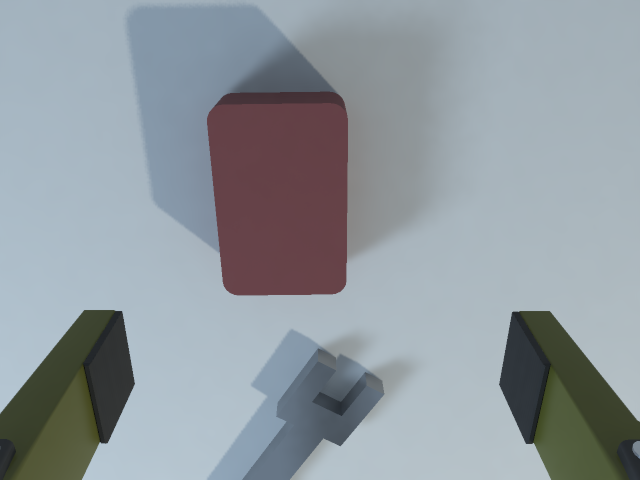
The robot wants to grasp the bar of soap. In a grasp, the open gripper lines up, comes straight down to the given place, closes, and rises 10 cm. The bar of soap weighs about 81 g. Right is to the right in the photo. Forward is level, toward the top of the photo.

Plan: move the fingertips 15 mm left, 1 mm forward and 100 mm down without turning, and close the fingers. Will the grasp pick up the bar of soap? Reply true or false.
true

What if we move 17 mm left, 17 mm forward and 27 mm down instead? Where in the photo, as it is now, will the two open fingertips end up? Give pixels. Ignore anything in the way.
(92, 245) and (429, 246)

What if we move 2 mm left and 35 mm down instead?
(158, 282) and (465, 282)

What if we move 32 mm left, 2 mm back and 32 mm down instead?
(60, 293) and (372, 293)

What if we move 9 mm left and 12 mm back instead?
(104, 384) and (466, 385)

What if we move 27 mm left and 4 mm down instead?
(33, 338) and (400, 339)

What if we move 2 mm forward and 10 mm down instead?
(139, 319) and (494, 320)

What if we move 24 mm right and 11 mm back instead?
(224, 381) and (587, 381)

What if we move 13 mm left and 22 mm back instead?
(93, 411) and (446, 412)
